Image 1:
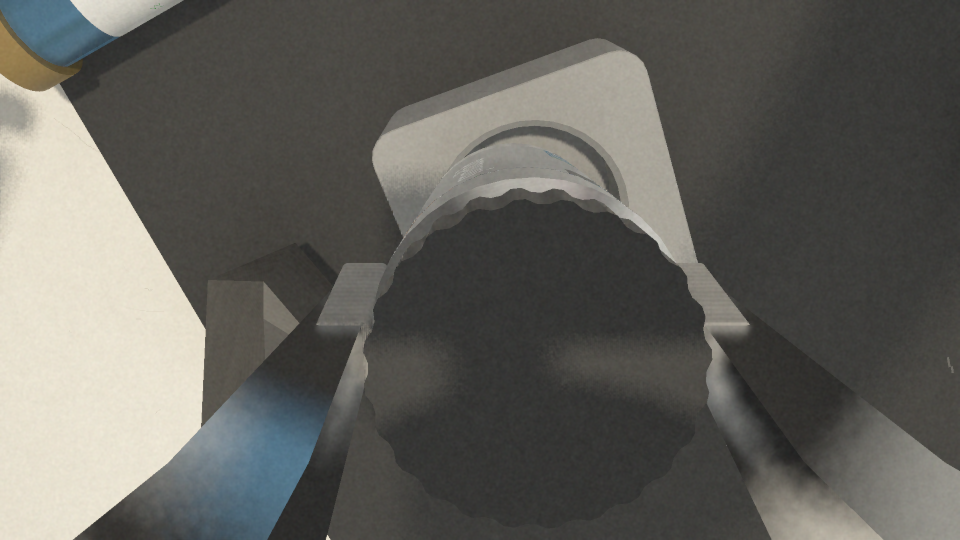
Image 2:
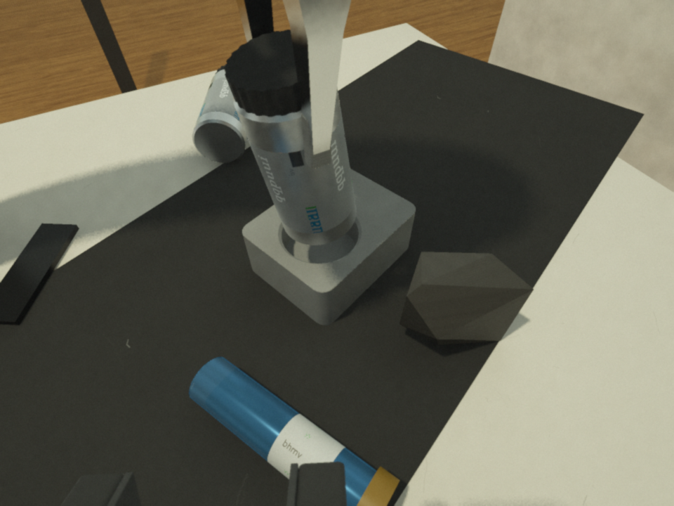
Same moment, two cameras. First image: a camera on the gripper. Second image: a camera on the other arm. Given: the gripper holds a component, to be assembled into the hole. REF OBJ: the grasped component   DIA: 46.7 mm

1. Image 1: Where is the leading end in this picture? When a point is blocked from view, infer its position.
[512, 231]
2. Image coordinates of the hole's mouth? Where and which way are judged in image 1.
[532, 216]
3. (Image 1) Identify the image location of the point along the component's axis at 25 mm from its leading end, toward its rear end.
[515, 250]
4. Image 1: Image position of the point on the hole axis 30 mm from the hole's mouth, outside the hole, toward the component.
[540, 252]
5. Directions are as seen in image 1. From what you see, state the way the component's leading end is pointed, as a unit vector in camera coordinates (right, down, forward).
[0.01, -0.22, 0.98]
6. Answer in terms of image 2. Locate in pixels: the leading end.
[319, 216]
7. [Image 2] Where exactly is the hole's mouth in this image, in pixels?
[319, 231]
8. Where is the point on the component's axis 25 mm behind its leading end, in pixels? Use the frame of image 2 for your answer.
[312, 189]
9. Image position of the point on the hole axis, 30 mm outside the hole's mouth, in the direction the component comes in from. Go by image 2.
[318, 198]
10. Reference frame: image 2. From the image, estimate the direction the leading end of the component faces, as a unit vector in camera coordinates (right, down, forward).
[0.14, 0.56, 0.82]
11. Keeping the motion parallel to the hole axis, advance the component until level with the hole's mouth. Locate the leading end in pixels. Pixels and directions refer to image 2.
[320, 239]
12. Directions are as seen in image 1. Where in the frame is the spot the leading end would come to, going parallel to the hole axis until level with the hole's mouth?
[509, 207]
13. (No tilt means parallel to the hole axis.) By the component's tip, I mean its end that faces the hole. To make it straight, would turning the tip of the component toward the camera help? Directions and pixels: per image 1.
Yes
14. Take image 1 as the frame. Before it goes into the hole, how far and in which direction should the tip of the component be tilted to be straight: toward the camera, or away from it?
9° toward the camera
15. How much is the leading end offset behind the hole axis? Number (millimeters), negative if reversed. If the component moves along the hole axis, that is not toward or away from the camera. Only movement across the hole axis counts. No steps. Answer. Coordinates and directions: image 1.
-3.9
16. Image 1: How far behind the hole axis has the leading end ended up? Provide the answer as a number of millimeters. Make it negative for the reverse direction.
-3.9
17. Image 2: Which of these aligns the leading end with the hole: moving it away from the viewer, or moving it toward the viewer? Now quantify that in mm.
7.3 mm away
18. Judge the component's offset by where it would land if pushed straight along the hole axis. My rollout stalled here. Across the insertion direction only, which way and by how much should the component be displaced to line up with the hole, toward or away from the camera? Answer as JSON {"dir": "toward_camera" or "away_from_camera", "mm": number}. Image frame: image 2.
{"dir": "away_from_camera", "mm": 7.3}
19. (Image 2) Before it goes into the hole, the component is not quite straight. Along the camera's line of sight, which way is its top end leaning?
Toward the camera
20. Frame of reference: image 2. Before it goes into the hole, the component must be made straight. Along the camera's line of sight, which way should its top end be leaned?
Away from the camera
